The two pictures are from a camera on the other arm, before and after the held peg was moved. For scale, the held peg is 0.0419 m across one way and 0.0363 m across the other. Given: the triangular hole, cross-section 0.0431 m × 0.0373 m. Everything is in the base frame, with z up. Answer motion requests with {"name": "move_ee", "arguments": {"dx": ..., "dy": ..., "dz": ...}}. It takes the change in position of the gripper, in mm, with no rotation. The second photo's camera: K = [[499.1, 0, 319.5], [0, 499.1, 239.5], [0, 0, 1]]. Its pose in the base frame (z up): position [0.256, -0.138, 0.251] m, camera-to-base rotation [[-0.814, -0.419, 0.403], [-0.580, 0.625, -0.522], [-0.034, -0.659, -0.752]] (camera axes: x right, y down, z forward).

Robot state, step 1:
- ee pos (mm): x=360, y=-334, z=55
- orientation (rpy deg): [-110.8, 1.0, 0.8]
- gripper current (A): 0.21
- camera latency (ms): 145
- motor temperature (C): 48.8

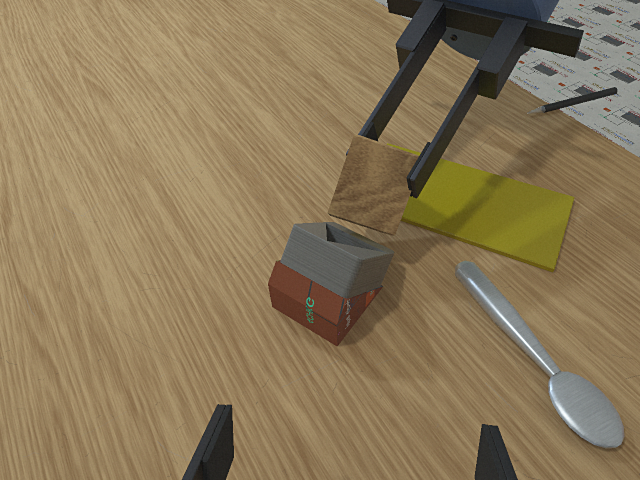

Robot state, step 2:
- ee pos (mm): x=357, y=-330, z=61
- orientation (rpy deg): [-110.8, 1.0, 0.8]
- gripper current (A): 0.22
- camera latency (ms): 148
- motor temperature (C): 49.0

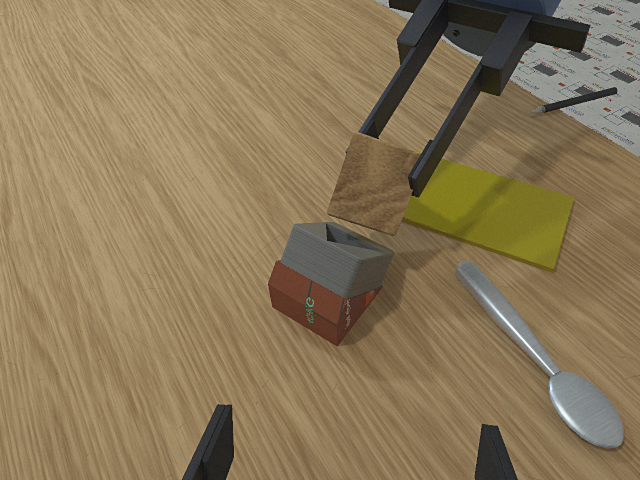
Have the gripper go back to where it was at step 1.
{"name": "move_ee", "arguments": {"dx": 3, "dy": -4, "dz": -6}}

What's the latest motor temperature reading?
49.0 C

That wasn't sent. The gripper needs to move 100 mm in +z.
{"name": "move_ee", "arguments": {"dx": 0, "dy": 0, "dz": 100}}
